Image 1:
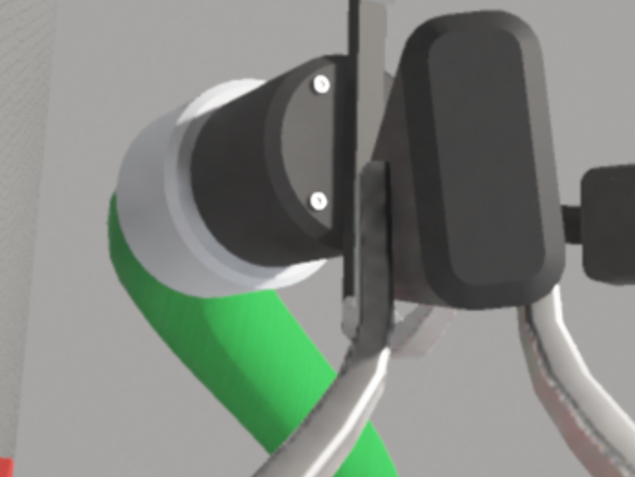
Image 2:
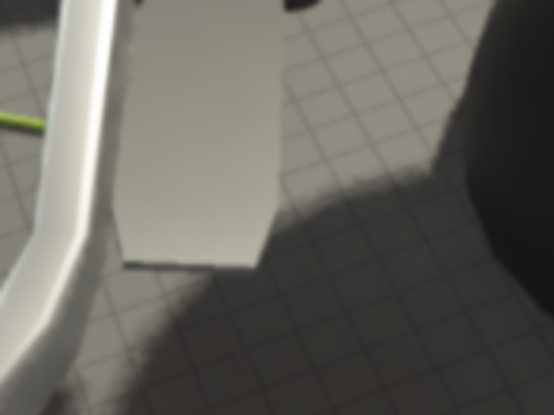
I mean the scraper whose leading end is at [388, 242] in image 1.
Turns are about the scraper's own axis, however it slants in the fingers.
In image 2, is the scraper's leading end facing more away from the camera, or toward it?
Toward
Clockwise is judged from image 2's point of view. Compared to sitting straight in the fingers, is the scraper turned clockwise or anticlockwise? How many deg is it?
Clockwise, 6.0 degrees
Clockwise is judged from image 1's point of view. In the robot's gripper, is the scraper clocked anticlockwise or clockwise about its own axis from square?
Anticlockwise
